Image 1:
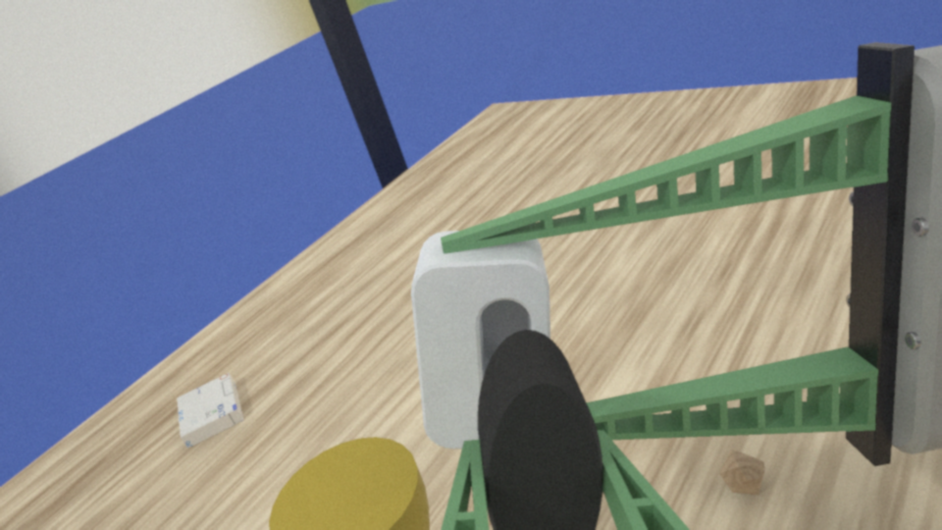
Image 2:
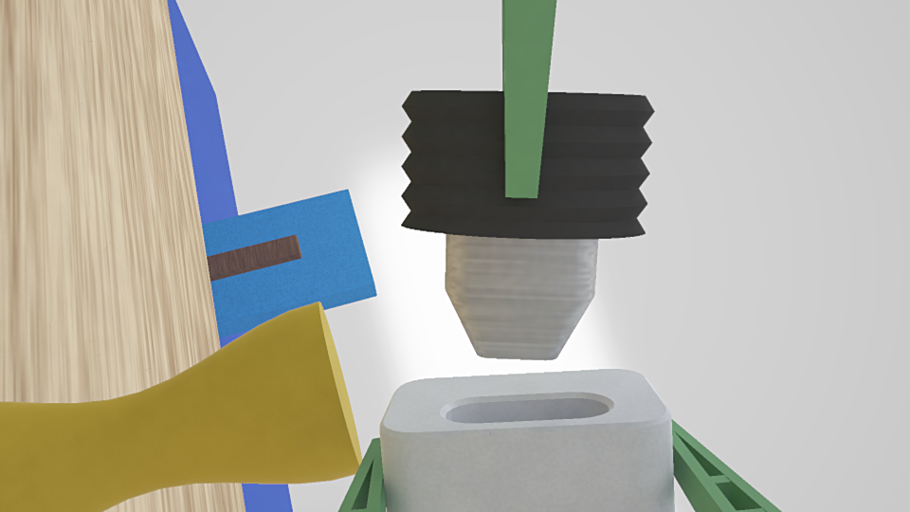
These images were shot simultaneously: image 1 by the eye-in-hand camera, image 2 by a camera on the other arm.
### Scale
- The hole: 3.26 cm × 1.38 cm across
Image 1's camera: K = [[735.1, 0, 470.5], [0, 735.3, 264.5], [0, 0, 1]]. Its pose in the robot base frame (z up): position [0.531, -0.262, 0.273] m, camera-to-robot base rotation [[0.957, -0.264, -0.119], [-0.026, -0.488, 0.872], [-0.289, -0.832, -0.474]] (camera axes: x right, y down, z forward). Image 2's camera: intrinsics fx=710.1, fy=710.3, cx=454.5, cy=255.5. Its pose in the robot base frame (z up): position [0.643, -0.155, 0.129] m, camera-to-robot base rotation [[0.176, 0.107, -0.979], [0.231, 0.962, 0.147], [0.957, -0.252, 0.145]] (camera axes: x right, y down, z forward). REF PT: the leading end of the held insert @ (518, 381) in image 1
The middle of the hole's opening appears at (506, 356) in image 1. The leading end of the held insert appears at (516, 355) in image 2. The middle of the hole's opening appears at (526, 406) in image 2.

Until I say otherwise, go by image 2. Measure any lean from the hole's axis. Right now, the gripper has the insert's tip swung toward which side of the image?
Left
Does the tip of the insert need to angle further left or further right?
Further right
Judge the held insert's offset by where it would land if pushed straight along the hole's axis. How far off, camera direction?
2.7 mm too close to the camera.
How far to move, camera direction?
2.7 mm away from the camera.
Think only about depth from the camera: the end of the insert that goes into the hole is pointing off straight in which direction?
Away from the camera
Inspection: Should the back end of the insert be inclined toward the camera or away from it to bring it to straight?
The back end should be inclined 4° away from the camera.
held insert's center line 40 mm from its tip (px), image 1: (538, 460)
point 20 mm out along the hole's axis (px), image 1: (508, 394)
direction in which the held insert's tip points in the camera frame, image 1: [-0.04, -0.25, 0.97]
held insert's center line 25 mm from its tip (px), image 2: (521, 227)
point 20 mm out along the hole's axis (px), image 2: (520, 308)
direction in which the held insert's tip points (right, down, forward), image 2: [-0.02, 0.98, 0.19]
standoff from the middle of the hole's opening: 11.4 mm
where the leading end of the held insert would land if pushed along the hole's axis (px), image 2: (520, 411)
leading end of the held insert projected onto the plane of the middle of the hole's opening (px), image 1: (516, 360)
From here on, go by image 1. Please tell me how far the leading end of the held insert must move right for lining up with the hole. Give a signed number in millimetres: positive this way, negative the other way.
-2.6
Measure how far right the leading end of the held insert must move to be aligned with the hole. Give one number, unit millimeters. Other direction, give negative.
-2.6
